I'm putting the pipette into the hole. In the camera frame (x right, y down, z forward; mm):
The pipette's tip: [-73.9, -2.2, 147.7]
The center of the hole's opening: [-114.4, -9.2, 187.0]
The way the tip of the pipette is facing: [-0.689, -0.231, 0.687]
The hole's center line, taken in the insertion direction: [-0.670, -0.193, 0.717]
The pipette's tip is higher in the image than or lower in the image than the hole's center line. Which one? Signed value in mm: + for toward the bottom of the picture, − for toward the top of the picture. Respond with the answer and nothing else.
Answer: -3.5
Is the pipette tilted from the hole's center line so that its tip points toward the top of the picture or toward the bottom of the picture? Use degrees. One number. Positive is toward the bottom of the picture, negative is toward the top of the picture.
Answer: -2.5
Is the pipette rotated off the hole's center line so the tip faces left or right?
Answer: left
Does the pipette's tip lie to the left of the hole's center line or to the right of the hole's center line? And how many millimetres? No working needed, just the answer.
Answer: 3.4 mm right
